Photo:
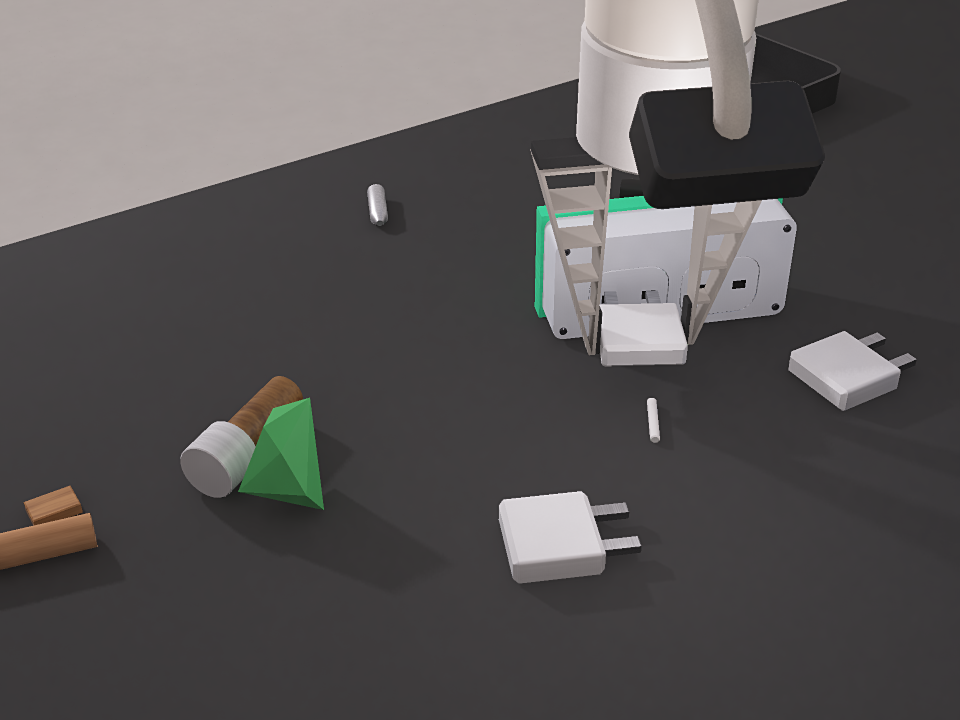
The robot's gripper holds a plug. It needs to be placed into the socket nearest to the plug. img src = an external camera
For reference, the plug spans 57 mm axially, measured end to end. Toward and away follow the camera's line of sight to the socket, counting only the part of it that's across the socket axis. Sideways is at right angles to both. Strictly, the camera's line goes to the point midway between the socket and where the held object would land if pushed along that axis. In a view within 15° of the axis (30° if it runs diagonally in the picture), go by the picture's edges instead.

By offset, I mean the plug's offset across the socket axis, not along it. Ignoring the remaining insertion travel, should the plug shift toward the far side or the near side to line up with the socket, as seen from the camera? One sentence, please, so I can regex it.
It should shift toward the far side.
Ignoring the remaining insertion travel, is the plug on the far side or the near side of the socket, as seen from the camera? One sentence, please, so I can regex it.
It is on the near side.
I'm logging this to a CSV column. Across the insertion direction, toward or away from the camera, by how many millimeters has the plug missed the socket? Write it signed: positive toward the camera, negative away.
5.3
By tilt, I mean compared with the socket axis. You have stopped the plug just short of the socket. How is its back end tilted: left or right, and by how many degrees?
Left, 8.2°
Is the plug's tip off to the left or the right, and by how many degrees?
The right, 8.2°
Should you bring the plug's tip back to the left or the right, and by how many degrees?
The left, 8.2°
